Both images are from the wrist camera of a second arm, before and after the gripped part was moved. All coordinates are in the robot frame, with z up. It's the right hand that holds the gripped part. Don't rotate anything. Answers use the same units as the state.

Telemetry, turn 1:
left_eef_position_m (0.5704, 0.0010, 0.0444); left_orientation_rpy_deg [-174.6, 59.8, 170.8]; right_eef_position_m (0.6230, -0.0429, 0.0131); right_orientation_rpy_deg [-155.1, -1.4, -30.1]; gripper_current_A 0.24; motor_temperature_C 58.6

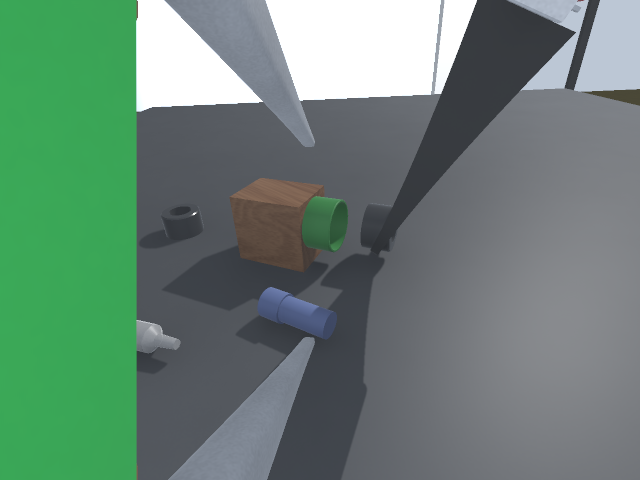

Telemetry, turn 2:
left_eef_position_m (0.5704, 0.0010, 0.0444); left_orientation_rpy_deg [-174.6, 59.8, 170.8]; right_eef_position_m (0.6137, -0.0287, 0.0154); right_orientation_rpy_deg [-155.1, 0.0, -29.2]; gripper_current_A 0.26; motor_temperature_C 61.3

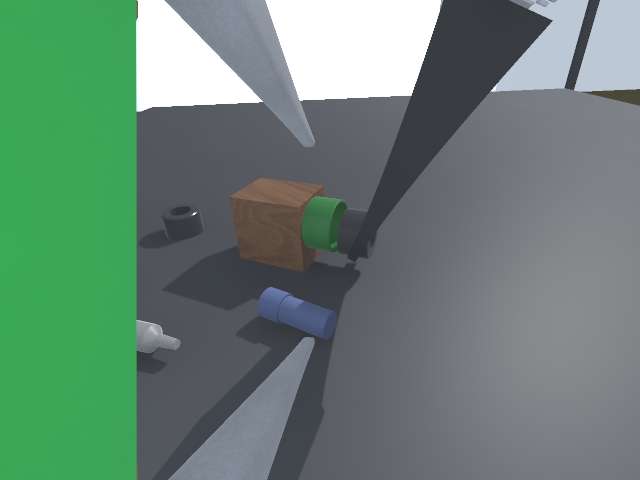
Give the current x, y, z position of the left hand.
(0.5704, 0.0010, 0.0444)

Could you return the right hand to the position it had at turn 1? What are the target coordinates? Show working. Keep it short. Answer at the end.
Now at (0.6137, -0.0287, 0.0154)
Move by (0.0093, -0.0142, -0.0023)
x: 0.6137 + 0.0093 = 0.6230
y: -0.0287 - 0.0142 = -0.0429
z: 0.0154 - 0.0023 = 0.0131
Answer: (0.6230, -0.0429, 0.0131)
